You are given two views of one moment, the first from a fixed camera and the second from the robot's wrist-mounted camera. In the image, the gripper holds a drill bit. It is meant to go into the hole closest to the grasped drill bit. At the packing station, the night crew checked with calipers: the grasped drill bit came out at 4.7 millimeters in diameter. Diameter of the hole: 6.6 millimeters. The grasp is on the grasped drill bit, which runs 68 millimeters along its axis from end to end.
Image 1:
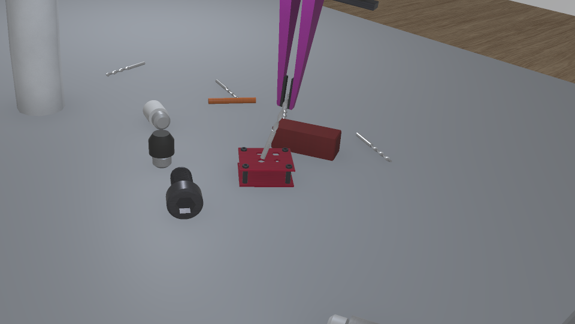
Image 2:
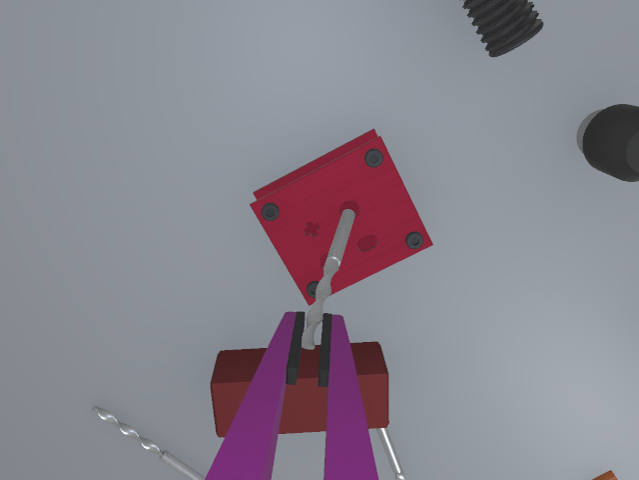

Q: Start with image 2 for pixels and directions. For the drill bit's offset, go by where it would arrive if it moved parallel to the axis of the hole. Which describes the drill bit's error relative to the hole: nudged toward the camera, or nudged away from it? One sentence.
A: It's nudged away from the camera.
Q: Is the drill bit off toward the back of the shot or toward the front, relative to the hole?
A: Toward the back
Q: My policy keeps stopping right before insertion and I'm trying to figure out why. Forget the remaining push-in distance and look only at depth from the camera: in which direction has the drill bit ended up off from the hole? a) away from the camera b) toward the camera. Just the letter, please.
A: a
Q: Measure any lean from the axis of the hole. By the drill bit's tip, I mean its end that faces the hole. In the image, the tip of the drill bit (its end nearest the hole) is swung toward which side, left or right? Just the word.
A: right
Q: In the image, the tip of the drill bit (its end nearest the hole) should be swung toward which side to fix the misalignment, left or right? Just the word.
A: left
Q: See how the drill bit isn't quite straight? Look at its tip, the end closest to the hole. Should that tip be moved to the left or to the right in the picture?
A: Left
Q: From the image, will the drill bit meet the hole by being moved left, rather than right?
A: No
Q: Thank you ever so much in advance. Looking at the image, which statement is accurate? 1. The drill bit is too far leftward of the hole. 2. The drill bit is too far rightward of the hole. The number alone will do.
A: 1
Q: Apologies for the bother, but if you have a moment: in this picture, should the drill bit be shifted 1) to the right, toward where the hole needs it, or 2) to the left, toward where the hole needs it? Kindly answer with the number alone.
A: 1
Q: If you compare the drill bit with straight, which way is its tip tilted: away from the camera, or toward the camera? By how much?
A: Toward the camera, 10 degrees
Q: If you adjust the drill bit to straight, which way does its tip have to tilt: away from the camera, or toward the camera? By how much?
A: Away from the camera, 10 degrees
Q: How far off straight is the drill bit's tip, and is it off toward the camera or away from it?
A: 10°, toward the camera
